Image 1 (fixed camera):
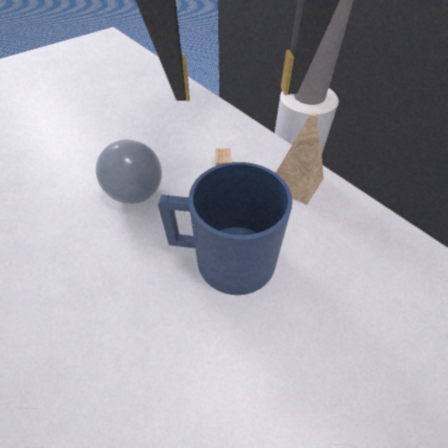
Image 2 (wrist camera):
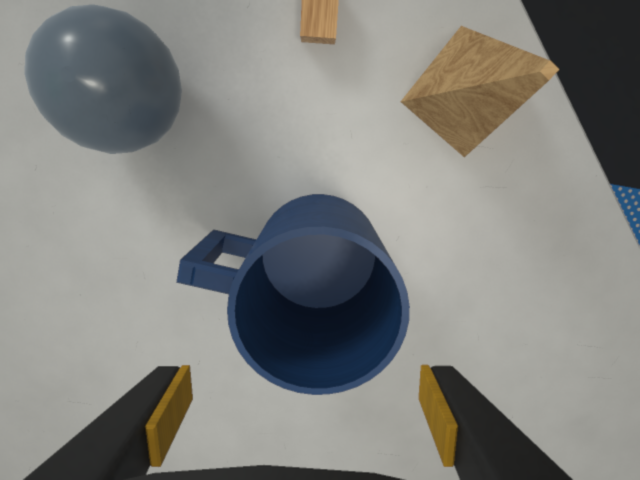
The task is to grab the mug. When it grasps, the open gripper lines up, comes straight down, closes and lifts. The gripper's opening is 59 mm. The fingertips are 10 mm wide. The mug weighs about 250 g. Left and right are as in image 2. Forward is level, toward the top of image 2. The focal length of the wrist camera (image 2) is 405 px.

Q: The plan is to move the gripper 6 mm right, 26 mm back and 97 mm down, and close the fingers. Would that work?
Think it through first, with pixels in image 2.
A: Open fingertips: [266, 314] and [383, 314]
Their height above the table: 77 mm
Way in: a finger hits the mug at [394, 341].
Answer: No.
